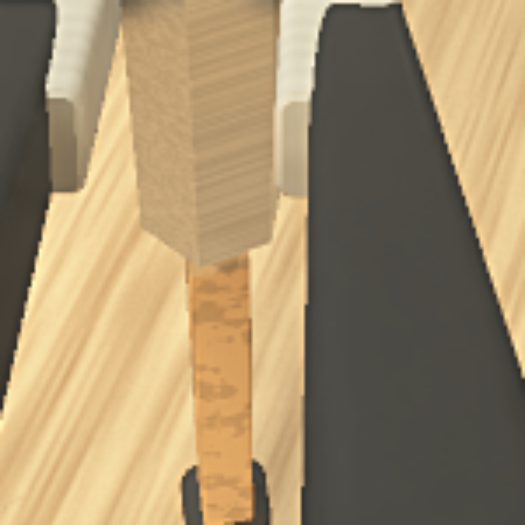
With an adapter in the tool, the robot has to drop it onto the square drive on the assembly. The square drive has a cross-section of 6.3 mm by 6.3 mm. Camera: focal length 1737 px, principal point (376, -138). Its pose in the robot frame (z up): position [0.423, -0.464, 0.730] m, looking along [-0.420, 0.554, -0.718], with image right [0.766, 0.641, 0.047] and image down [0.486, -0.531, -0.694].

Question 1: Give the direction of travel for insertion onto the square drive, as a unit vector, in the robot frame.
[0.00, 0.00, -1.00]

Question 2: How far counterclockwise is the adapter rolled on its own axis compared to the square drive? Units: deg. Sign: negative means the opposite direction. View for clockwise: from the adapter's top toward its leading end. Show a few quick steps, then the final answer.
Across its leading end, its midline runs from (145, 227) to (278, 181)
Matched to the square drive, that would run from (142, 213) to (282, 194)
So it's rolled about 13° counterclockwise
Final answer: +13

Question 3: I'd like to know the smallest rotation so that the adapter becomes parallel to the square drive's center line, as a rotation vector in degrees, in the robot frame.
[0, 0, 0]

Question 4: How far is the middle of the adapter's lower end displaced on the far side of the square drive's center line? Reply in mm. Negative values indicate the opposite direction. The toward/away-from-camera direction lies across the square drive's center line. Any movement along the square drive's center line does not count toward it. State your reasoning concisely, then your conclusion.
Leading end at (212, 204), square drive at (216, 246)
Gap along the axis ≈ 10.6 mm
Pushed straight on, it lands at (215, 261)
Its miss has a component of 14.9 px toward the camera
Scale that way ≈ 8.46 px/mm
Offset = 14.9 / 8.46 = 1.8 mm
Final answer: -1.8

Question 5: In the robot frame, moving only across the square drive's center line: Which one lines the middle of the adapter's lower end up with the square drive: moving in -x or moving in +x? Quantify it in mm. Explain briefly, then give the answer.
Move right ≈ 0.2 mm, along [0.70, 0.71, 0.00]
Move away from the camera ≈ 1.8 mm, along [-0.71, 0.70, 0.00]
x: 0.2 × 0.7 + 1.8 × -0.71 = -1.1 mm
Final answer: -x, 1.1 mm
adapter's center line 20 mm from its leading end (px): (208, 81)
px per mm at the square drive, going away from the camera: 8.4
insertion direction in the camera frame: [-0.05, 0.69, 0.72]
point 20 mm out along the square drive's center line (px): (212, 134)
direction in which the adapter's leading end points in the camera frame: [-0.05, 0.69, 0.72]
